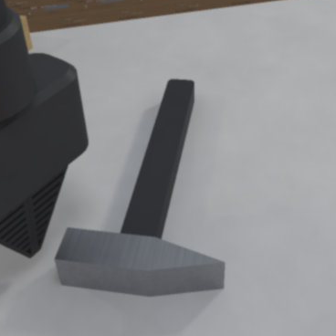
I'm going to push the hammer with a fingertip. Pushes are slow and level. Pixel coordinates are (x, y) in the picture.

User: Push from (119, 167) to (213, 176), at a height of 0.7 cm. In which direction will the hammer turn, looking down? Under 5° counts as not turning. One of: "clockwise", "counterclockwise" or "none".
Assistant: clockwise
